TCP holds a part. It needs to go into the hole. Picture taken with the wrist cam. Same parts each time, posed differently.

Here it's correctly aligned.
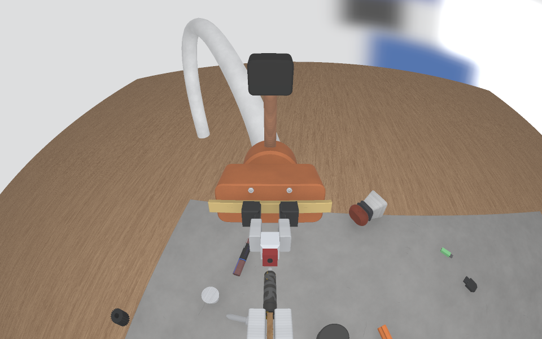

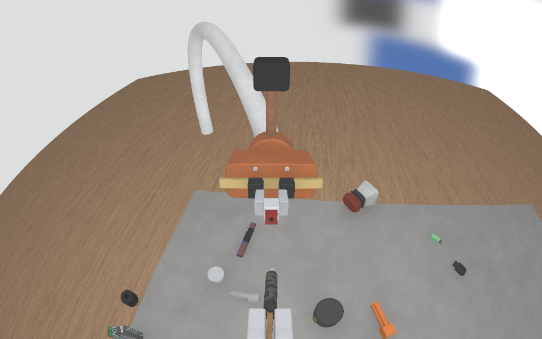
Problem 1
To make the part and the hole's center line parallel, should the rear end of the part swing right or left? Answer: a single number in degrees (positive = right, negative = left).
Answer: 2

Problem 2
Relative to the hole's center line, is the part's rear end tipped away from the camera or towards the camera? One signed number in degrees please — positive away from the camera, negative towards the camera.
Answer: 0

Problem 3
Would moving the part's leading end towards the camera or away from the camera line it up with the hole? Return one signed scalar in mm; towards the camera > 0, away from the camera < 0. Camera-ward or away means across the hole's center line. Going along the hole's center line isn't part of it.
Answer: 1.6

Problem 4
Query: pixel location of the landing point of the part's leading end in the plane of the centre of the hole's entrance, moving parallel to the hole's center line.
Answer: (271, 220)
